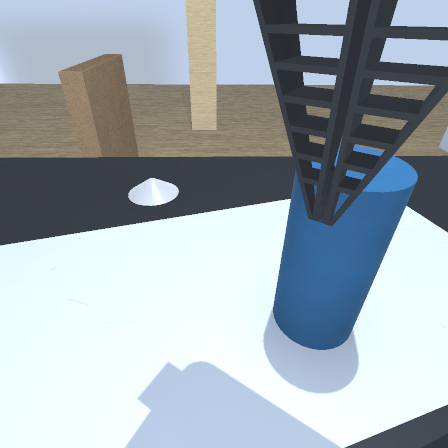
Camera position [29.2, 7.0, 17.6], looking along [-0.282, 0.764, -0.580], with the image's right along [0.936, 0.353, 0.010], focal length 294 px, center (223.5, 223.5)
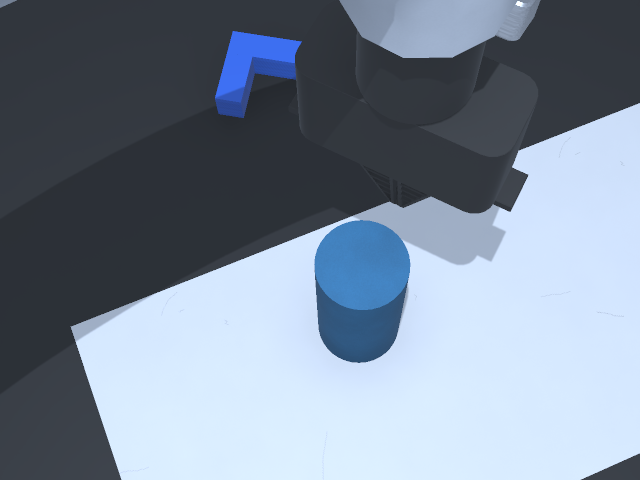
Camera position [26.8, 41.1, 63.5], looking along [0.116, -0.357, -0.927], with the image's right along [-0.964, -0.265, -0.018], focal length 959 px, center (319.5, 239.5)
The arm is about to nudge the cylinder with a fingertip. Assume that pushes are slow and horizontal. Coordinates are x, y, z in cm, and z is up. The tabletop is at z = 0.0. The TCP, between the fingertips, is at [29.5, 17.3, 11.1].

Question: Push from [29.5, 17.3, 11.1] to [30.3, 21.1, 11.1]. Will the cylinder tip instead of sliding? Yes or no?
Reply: Yes
